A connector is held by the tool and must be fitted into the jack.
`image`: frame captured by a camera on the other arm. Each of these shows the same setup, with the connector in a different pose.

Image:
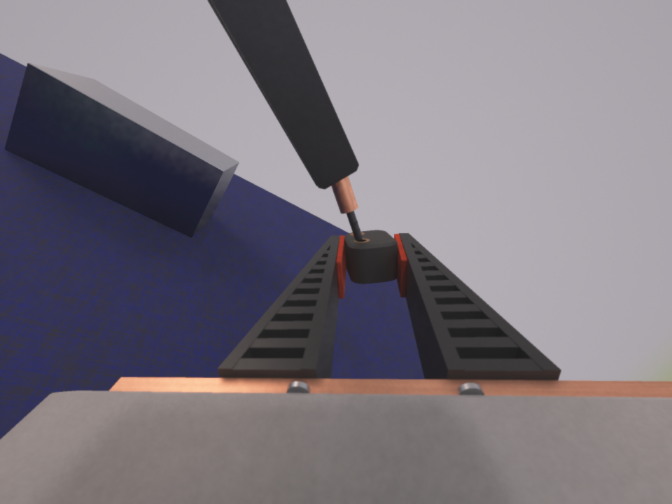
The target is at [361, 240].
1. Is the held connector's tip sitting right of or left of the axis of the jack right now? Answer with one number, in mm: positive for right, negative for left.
-1.0

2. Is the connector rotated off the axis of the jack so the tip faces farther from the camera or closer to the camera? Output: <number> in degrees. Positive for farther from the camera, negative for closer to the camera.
4

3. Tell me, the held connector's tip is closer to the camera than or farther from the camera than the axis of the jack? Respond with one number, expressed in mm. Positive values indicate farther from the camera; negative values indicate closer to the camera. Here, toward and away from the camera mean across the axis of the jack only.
-0.3

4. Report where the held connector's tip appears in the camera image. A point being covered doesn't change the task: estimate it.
[359, 239]

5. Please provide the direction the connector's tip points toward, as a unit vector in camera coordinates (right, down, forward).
[0.33, 0.89, 0.33]

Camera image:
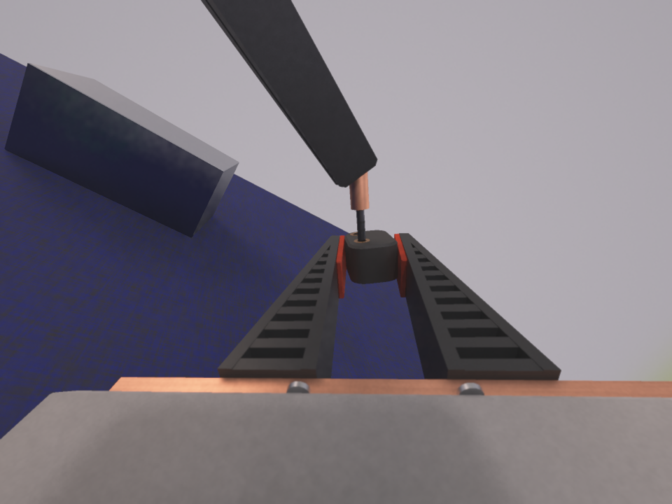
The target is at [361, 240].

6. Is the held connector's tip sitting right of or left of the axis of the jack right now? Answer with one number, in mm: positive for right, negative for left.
0.0

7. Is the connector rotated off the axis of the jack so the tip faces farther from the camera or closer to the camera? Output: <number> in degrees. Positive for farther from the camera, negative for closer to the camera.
0

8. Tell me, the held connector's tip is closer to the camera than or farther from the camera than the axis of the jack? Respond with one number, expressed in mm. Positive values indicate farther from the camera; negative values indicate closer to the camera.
0.0

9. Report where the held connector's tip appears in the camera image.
[361, 240]

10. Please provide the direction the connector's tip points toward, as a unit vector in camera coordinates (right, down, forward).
[0.08, 0.95, 0.29]

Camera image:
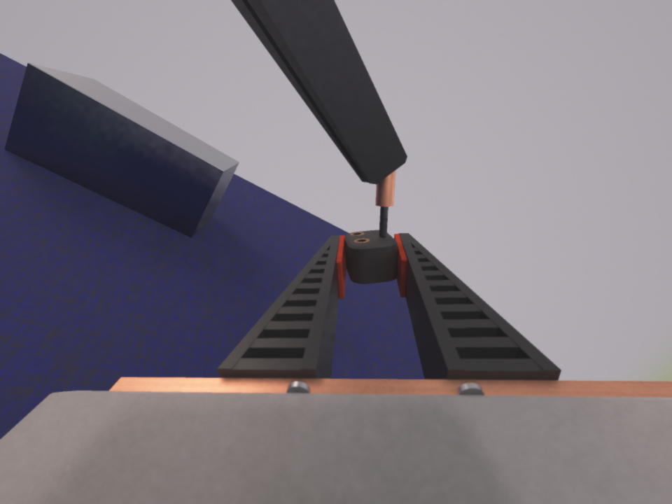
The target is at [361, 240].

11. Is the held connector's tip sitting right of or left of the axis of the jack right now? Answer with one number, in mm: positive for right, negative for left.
9.2

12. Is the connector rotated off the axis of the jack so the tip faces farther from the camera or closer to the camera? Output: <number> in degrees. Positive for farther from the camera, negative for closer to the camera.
-1

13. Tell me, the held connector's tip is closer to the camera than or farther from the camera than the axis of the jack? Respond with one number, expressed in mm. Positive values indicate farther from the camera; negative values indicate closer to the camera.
3.7

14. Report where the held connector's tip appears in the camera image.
[382, 236]

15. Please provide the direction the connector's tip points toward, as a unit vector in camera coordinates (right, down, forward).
[-0.01, 0.96, 0.28]

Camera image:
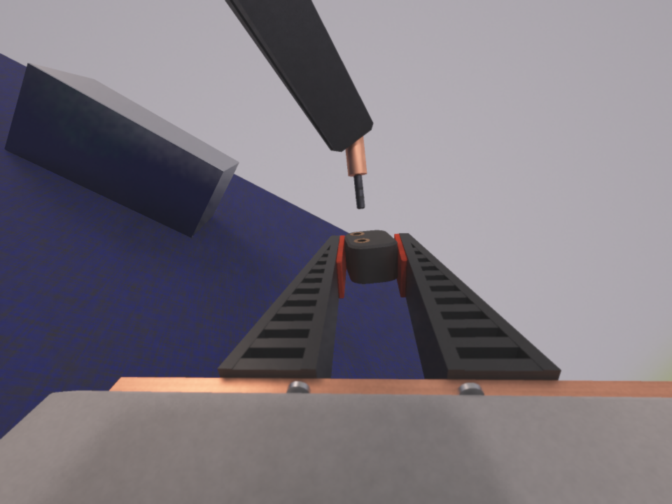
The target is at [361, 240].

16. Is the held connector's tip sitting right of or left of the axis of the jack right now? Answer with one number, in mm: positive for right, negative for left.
0.4

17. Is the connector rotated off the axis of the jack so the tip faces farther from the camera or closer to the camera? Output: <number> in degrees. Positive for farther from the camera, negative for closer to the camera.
-11

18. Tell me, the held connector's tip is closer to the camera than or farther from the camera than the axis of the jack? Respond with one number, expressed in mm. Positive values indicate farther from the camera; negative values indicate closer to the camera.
-2.7

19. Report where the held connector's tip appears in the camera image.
[361, 208]

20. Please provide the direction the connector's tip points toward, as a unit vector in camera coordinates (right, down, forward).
[0.11, 0.99, 0.10]

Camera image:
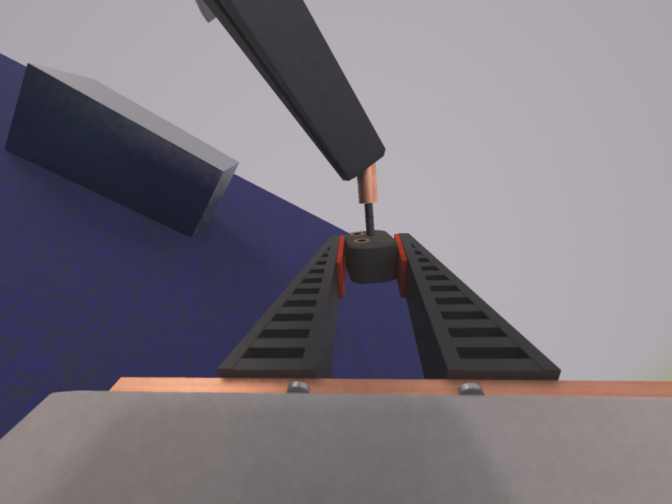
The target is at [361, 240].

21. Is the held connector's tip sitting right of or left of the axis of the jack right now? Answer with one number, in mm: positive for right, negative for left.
3.9

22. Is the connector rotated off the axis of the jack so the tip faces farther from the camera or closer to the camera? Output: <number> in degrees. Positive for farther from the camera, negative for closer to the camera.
-5

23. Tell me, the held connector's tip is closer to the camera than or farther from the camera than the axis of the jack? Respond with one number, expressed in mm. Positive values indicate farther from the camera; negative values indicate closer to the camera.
-3.0

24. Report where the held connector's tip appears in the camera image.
[370, 235]

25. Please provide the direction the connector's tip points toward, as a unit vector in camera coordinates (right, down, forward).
[0.09, 0.97, 0.21]

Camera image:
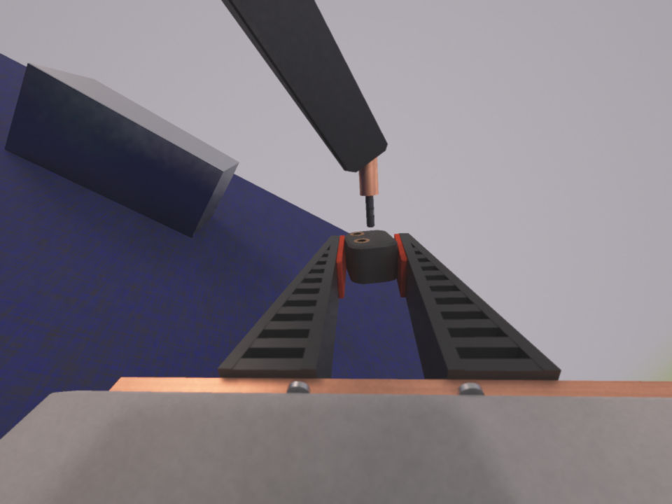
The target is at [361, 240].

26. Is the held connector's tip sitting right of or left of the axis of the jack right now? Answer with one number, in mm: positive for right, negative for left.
4.2

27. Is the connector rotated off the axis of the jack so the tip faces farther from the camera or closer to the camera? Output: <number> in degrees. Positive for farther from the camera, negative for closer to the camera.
0

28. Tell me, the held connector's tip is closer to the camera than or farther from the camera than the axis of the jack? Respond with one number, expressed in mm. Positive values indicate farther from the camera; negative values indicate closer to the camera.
1.9

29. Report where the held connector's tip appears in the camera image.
[370, 226]

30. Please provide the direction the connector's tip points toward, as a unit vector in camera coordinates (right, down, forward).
[0.08, 0.95, 0.29]

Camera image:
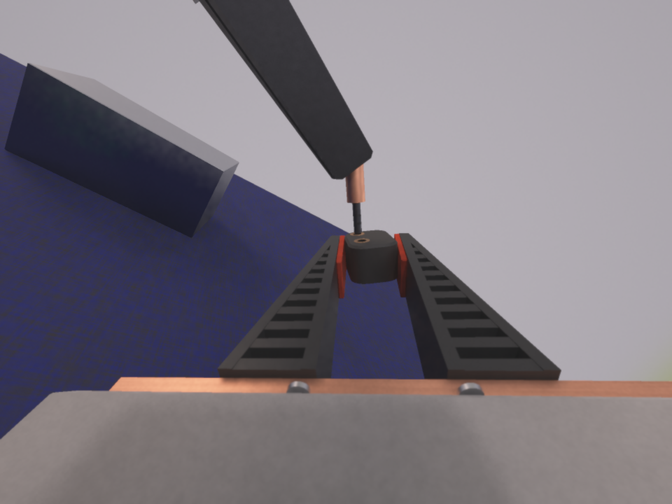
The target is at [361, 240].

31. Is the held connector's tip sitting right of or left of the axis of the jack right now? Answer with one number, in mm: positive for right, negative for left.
-1.5

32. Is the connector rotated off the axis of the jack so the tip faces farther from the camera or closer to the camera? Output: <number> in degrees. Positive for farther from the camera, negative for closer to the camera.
0

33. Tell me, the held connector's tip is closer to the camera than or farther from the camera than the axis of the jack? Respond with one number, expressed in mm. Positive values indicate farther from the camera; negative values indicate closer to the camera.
2.4

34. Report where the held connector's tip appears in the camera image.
[358, 233]

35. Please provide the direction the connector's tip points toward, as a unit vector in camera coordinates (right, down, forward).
[0.08, 0.95, 0.29]

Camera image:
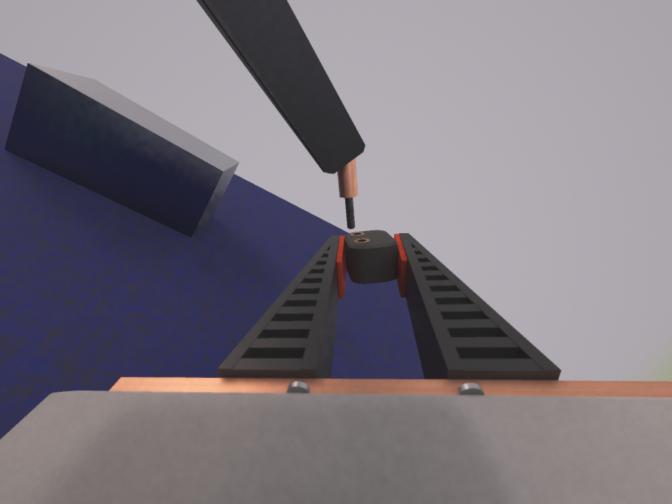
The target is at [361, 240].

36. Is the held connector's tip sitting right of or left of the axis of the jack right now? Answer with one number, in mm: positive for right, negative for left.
-4.3

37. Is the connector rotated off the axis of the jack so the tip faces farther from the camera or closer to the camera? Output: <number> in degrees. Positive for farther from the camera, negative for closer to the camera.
2

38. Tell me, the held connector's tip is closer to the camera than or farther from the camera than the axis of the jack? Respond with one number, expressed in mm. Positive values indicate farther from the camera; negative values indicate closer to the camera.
0.5

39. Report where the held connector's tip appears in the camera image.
[351, 228]

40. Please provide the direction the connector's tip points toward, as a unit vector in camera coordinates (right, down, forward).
[0.09, 0.94, 0.32]
